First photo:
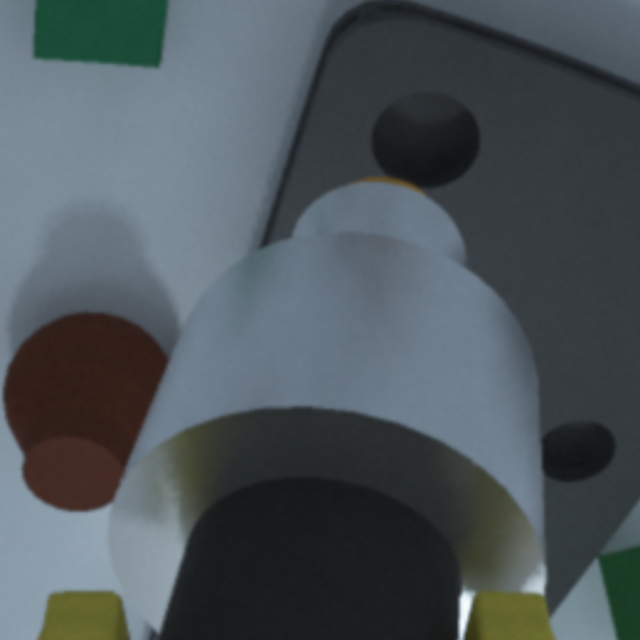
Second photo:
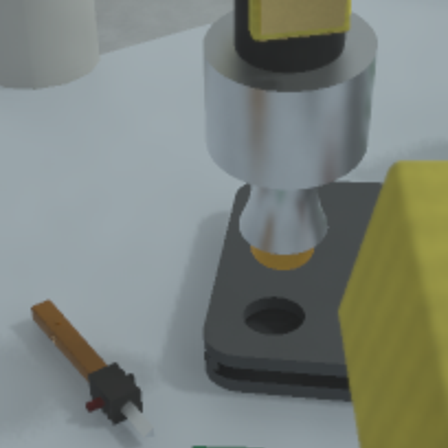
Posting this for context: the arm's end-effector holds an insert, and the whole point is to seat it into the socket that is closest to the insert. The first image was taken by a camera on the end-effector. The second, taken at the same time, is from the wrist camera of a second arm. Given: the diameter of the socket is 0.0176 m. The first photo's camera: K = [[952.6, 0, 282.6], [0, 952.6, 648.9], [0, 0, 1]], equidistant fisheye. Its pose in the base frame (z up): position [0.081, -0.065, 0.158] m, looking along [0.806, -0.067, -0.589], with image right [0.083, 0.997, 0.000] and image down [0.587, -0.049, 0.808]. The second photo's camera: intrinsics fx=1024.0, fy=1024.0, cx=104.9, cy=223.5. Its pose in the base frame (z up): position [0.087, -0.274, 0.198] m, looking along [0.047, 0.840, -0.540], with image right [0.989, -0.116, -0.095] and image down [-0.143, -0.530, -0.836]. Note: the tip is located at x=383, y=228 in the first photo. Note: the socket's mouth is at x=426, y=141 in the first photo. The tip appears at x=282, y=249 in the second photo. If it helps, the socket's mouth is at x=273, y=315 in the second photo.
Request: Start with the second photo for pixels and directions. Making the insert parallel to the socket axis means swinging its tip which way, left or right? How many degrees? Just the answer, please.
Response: right, 1°
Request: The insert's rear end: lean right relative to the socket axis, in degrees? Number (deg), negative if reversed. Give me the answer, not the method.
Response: +1
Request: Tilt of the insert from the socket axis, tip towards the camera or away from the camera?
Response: away
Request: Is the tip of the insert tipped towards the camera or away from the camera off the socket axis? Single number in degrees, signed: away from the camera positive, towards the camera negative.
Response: +9
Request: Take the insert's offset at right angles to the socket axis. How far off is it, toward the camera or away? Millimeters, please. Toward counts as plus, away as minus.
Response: +9 mm
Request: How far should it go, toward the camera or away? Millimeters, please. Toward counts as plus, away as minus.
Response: -9 mm
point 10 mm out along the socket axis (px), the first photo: x=434, y=166
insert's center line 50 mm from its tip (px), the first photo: x=340, y=474
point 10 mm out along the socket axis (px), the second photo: x=273, y=287
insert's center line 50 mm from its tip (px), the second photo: x=287, y=92
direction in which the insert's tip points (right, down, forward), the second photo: [0.09, 0.74, 0.67]
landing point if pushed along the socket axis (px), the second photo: x=282, y=335
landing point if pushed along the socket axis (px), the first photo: x=367, y=143
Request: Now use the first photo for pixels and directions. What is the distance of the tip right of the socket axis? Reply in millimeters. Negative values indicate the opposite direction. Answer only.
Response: -9
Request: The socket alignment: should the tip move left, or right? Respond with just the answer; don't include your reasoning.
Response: right
